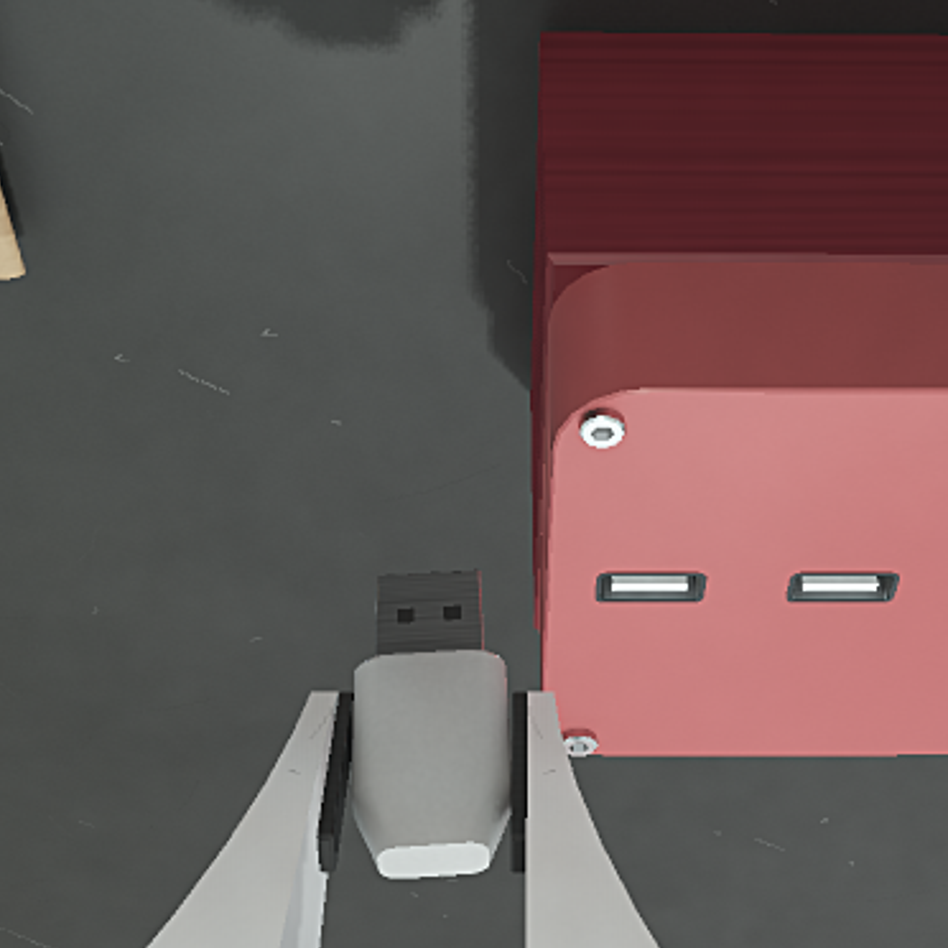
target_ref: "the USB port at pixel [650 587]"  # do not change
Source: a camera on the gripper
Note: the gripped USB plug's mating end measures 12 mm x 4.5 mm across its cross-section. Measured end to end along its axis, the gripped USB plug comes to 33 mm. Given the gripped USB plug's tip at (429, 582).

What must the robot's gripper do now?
Swing the gripped USB plug's rear end 3 degrees left, pivoting on its tip. Shift the gripped USB plug 27.0 mm right and 14.0 mm away from the camera. Then slide it straight in.
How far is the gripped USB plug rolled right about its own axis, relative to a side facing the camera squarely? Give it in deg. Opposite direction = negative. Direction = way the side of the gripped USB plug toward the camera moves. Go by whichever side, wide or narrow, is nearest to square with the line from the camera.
-2
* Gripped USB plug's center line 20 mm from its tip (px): (431, 743)
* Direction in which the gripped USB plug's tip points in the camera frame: [-0.07, -0.64, 0.76]
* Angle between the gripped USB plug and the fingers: 14 degrees
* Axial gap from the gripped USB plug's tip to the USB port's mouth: 8.2 mm
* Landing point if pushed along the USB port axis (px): (432, 525)
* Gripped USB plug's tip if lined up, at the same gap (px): (655, 644)
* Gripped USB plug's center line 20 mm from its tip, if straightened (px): (421, 743)
